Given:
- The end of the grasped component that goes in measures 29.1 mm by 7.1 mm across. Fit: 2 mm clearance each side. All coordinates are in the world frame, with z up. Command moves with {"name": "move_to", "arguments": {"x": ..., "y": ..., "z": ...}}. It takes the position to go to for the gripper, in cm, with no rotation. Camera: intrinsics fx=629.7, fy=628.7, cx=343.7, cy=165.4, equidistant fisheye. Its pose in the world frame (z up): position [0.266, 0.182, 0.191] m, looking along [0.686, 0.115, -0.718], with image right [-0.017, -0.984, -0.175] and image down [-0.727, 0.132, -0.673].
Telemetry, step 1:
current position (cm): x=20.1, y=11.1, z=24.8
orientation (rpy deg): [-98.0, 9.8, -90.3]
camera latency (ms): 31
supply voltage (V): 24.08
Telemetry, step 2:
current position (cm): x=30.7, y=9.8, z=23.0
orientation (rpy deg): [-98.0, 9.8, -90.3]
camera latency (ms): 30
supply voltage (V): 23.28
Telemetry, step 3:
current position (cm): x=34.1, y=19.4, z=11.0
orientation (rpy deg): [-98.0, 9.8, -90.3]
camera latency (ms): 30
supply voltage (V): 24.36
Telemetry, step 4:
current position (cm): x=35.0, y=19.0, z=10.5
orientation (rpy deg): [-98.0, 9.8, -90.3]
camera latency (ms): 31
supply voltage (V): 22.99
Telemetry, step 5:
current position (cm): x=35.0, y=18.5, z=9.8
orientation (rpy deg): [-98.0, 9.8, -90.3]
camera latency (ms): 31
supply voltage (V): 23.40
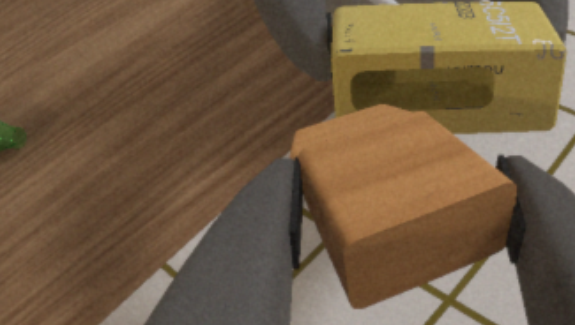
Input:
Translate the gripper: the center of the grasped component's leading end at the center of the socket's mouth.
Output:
{"name": "move_to", "arguments": {"x": 35.8, "y": 16.6, "z": 9.8}}
